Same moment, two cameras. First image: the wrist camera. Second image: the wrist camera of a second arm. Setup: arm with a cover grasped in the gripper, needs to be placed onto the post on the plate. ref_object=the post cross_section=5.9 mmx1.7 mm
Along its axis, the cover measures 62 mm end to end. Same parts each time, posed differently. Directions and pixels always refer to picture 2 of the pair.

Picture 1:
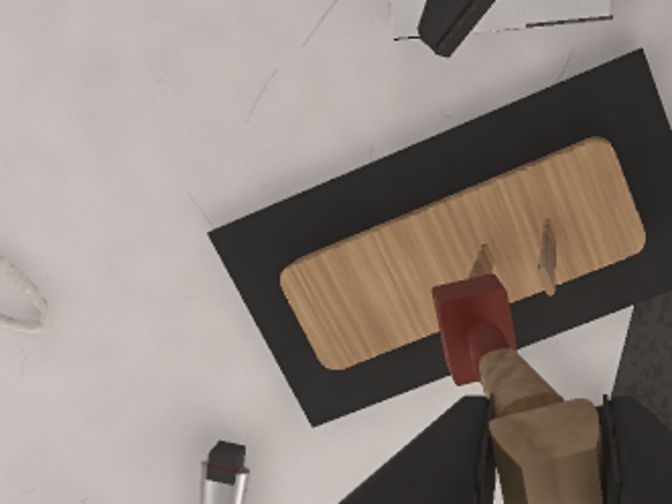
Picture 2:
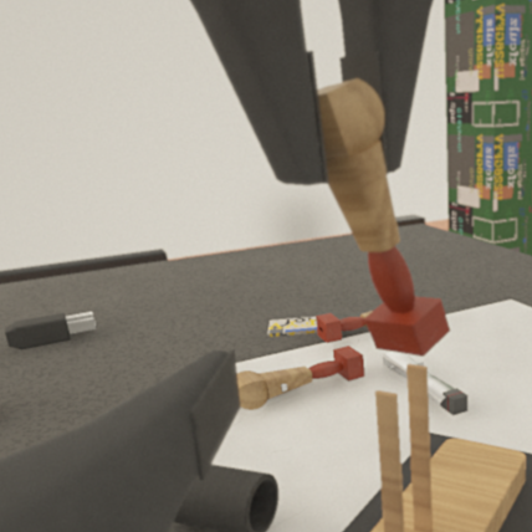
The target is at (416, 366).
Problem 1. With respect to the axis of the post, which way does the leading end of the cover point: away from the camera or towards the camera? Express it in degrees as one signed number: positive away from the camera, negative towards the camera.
8.2
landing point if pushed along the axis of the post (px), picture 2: (414, 369)
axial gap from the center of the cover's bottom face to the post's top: 0.0081 m

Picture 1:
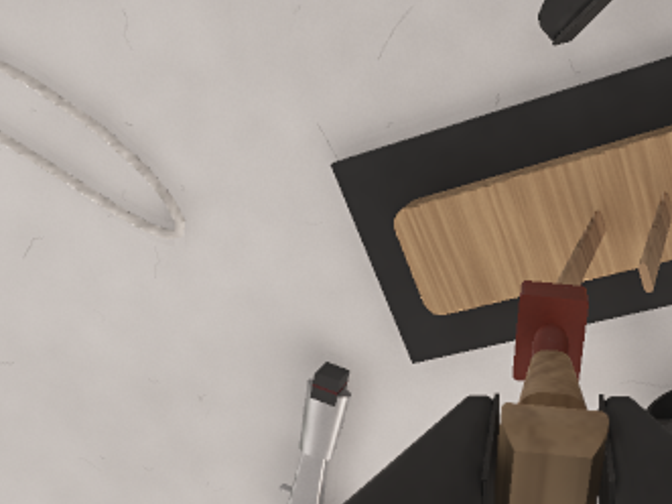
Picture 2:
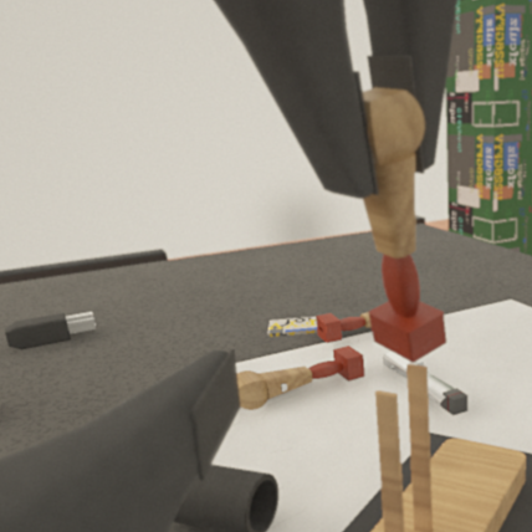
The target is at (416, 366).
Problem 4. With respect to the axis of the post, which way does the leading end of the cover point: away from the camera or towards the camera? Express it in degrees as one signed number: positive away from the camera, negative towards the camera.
10.9
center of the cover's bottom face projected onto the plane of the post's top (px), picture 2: (410, 361)
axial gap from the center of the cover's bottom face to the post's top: 0.0055 m

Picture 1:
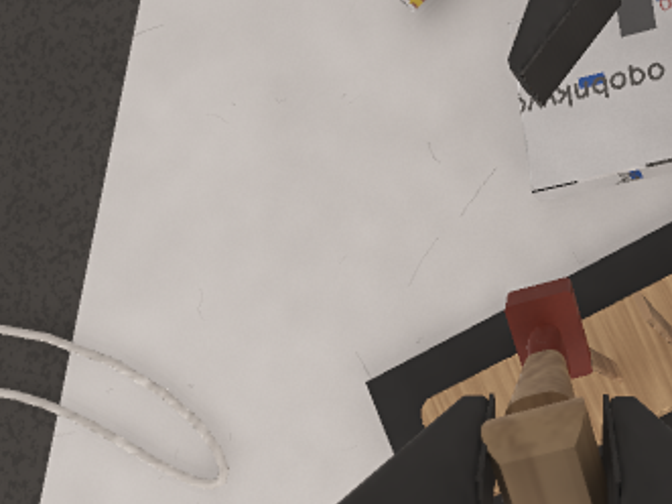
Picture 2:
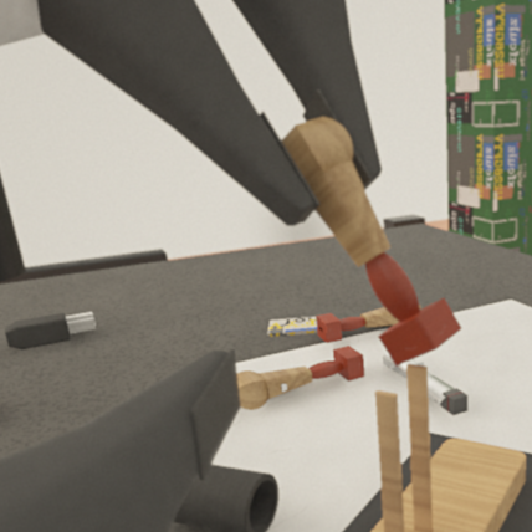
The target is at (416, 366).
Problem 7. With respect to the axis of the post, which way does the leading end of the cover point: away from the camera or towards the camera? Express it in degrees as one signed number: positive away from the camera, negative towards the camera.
-14.2
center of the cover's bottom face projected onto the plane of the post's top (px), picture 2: (429, 368)
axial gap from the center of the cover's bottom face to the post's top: 0.0057 m

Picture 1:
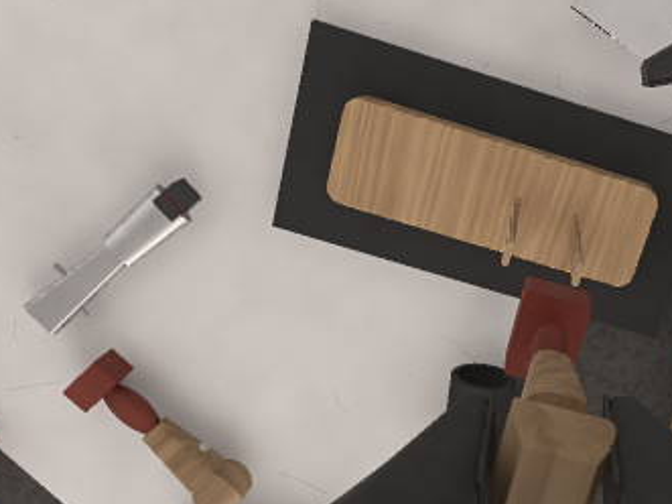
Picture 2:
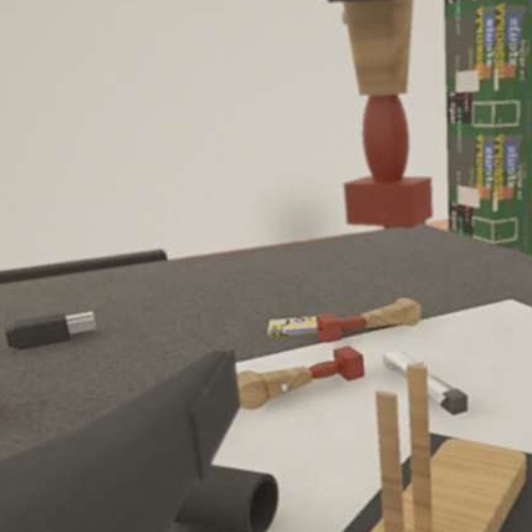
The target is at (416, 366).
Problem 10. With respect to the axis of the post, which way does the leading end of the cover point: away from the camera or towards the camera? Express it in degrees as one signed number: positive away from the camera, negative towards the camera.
0.5
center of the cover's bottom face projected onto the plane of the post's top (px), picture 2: (398, 380)
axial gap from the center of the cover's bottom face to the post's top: 0.0397 m

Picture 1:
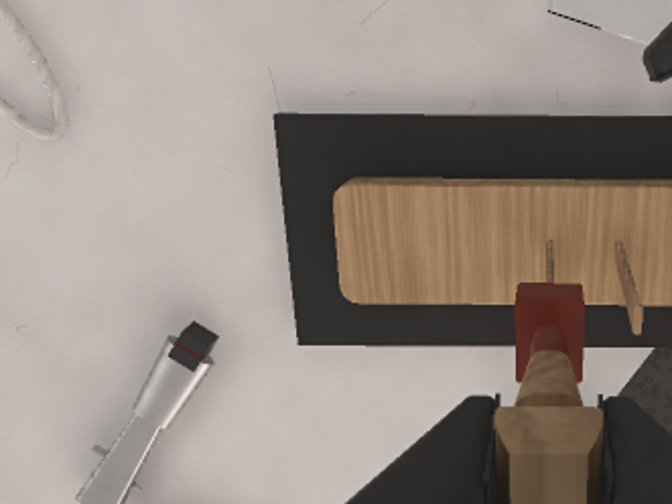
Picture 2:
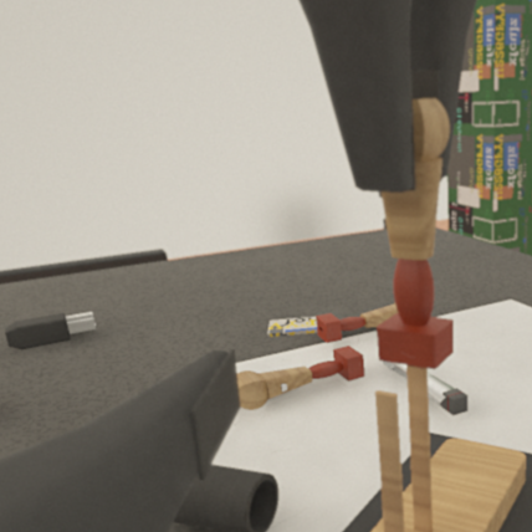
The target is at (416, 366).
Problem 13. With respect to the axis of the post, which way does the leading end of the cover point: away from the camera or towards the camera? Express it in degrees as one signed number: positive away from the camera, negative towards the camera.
0.0
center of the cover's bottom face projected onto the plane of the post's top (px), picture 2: (416, 366)
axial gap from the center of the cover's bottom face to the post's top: 0.0027 m
